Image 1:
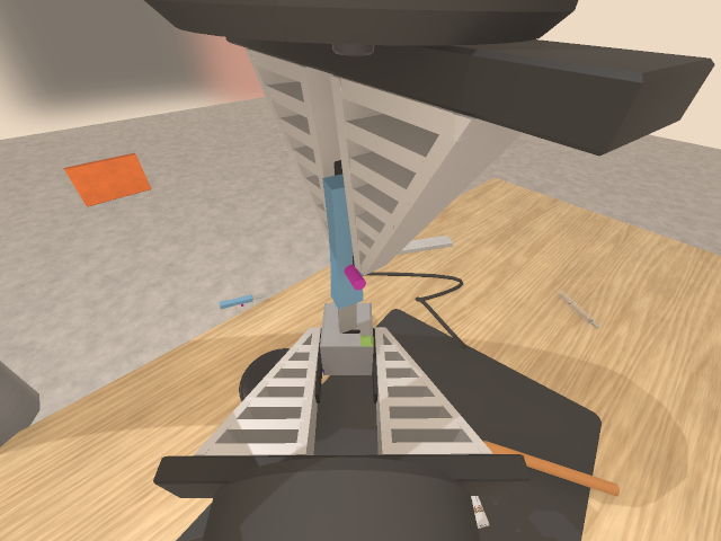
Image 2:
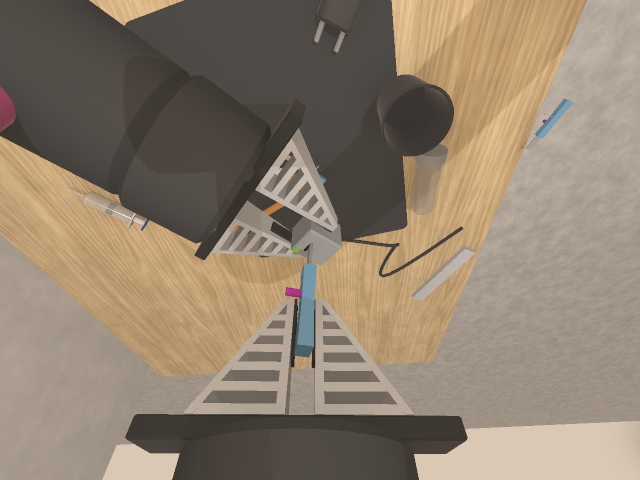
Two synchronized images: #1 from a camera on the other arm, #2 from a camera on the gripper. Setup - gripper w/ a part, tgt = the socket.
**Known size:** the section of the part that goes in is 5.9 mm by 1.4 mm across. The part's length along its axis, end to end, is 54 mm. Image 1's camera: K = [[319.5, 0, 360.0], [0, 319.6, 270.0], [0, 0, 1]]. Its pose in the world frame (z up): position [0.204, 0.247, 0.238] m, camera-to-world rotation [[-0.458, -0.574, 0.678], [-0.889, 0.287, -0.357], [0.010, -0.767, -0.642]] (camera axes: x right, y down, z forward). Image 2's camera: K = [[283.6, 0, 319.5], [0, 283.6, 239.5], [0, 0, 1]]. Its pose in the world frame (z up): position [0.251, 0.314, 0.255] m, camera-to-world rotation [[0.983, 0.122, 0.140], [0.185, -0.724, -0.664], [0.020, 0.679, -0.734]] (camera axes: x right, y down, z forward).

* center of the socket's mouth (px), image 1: [350, 331]
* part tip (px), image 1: [347, 329]
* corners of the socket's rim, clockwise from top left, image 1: [341, 329], [360, 329], [360, 333], [341, 333]
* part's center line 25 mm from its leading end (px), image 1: [346, 274]
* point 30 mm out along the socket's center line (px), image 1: [350, 261]
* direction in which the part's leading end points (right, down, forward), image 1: [-0.01, 0.73, 0.68]
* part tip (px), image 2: [310, 247]
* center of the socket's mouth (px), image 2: [307, 247]
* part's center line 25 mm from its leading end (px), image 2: [307, 287]
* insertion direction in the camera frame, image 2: [-0.01, -0.67, 0.74]
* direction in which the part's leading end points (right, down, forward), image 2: [0.02, -0.66, 0.75]
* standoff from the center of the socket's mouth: 0.2 mm
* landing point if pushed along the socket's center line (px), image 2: [310, 246]
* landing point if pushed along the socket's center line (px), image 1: [347, 329]
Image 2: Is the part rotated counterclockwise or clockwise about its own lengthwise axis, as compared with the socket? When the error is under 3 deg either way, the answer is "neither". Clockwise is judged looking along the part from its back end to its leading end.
counterclockwise
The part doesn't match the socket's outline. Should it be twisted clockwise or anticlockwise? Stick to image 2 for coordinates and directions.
clockwise
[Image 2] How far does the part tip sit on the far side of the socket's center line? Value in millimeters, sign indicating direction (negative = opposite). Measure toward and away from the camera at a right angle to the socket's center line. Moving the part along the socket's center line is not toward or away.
-0.5
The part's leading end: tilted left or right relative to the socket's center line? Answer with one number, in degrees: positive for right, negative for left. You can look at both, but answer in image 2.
2
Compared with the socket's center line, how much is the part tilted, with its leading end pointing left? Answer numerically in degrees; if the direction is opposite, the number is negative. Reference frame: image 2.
-2
